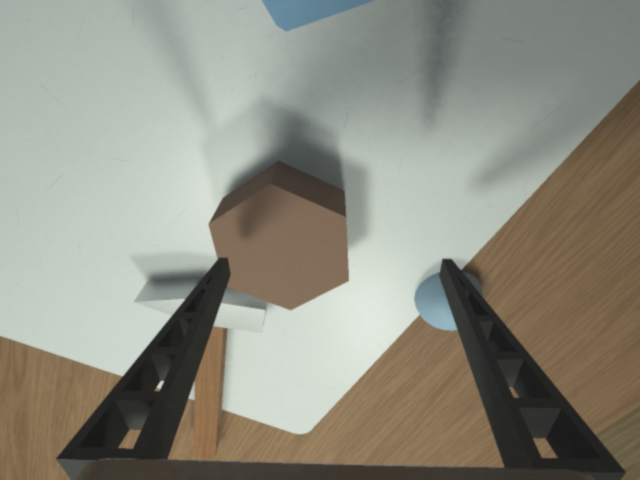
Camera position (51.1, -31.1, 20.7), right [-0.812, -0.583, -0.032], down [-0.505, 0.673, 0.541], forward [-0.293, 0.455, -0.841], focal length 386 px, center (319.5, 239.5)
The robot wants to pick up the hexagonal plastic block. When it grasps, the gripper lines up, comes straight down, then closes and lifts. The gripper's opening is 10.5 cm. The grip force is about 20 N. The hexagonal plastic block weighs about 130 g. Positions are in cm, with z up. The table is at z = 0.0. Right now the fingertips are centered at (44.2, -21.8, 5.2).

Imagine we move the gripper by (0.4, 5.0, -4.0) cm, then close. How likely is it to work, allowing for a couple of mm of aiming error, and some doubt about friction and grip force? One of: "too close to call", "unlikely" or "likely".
unlikely

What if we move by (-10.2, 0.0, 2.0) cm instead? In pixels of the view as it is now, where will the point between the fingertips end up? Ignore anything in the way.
(488, 382)

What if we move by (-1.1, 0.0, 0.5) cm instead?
(351, 283)

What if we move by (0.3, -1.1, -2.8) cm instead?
(342, 220)

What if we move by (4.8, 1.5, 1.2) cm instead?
(228, 252)
